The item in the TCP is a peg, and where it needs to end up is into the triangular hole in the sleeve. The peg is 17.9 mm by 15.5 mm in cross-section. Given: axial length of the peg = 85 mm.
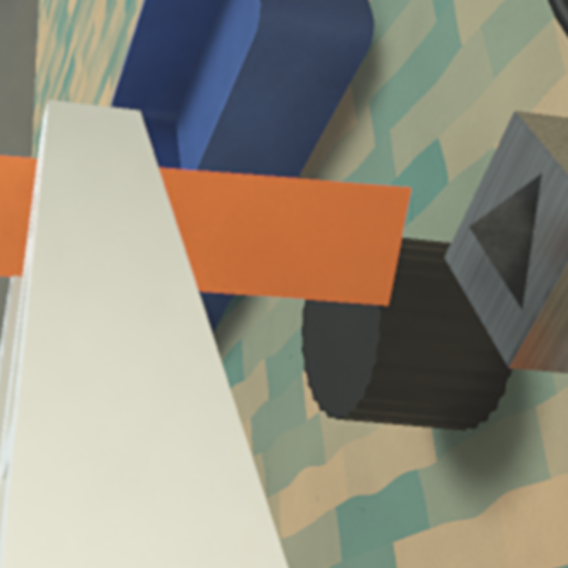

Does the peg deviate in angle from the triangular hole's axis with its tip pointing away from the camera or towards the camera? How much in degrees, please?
Towards, 6 deg
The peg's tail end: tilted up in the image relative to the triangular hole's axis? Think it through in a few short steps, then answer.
Tip at (388, 233)
50 mm back along its center line: (43, 207)
If it were straight, that would be at (47, 195)
The difference has a component of 12.4 px down in the image
At about 7.09 px/mm, that's 12.4 / 7.09 = 1.7 mm
Its tail end leans asin(1.7 / 50) = 2° that way, so its tip points up in the image
=> No
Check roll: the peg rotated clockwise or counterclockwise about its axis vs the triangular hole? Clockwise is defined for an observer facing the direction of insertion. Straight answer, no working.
Clockwise
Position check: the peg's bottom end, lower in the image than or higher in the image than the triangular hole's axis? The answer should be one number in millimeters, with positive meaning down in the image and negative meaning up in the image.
1.5
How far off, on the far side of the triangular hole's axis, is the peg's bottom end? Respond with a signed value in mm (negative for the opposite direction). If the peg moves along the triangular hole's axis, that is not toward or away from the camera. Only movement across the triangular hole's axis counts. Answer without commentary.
6.1
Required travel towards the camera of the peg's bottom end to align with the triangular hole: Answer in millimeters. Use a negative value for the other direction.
6.1
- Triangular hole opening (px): (509, 236)
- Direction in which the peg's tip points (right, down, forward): [1.00, 0.08, 0.02]
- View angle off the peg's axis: 70 deg
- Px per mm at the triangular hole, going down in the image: 7.1
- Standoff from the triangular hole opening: 14.9 mm
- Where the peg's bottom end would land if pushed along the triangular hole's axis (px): (484, 244)
